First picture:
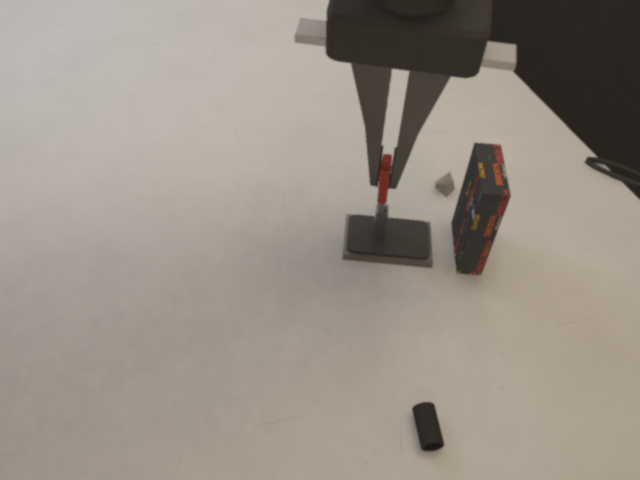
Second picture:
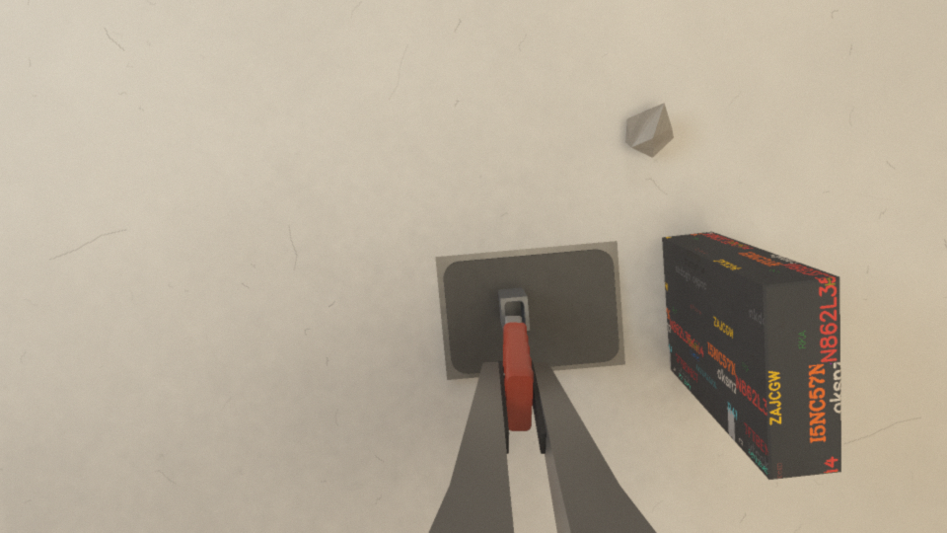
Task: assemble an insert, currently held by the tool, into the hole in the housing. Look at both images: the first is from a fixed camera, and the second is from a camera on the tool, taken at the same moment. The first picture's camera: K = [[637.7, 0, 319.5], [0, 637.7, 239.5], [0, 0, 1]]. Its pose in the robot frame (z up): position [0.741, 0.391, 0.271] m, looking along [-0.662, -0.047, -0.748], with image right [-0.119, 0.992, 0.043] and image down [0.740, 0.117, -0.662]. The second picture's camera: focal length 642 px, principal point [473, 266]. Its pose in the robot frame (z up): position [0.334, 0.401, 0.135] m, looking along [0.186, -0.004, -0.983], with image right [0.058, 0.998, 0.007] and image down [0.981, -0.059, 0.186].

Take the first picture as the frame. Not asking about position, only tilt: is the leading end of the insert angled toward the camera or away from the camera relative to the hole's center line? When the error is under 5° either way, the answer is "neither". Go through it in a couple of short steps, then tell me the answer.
If it were straight, the insert would be seen about 50° from end-on
It's seen about 38° from end-on
Its tail end leans 50 - 38 = 12° toward the camera, so its leading end points away from the camera
Answer: away

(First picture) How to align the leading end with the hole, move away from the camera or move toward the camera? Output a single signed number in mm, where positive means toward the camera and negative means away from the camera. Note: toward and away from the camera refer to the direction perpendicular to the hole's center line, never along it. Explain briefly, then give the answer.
Leading end at [381, 209], hole at [382, 209]
Gap along the axis ≈ 2.9 mm
Pushed straight in, it lands at [380, 211]
Its miss has a component of 3.1 px toward the camera
Scale that way ≈ 0.84 px/mm
Offset = 3.1 / 0.84 = 3.7 mm
Answer: -3.7

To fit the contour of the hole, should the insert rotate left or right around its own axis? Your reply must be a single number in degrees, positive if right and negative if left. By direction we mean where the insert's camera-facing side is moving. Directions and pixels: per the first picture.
+5
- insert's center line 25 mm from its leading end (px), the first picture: [383, 187]
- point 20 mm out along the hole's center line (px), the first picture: [385, 188]
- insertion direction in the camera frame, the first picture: [-0.05, 0.73, 0.69]
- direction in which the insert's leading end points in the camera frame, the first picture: [0.01, 0.58, 0.81]
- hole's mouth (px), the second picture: [515, 314]
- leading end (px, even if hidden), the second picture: [513, 326]
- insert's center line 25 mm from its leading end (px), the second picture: [515, 358]
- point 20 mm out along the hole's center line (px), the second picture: [519, 325]
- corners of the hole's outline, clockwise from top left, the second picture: [505, 302], [523, 301], [525, 326], [507, 328]
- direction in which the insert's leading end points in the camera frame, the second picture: [0.03, -0.30, 0.95]
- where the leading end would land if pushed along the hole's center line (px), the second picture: [512, 325]

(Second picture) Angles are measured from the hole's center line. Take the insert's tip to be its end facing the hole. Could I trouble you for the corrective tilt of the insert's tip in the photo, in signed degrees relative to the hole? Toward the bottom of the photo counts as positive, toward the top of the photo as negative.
+12°
